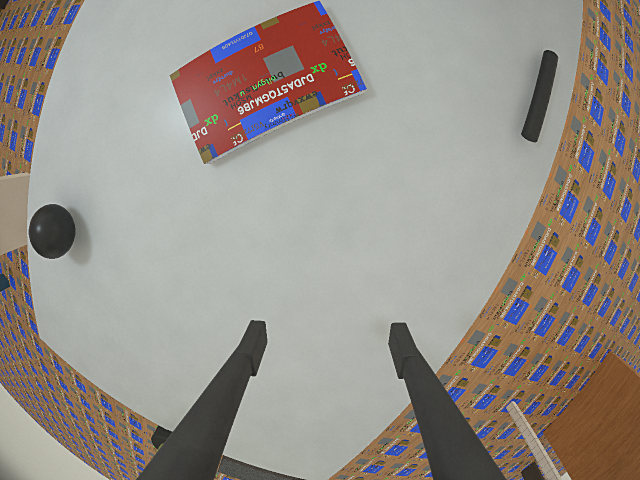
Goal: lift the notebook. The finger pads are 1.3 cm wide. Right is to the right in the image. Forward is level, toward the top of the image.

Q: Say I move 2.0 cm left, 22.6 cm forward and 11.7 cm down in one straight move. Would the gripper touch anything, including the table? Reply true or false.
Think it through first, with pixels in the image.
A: Path of the gripper's tip: (328, 334) to (307, 28)
Height above the table: 10.7 cm to -1.0 cm
After 20.7 cm, a finger hits the notebook at (354, 67).
Answer: true
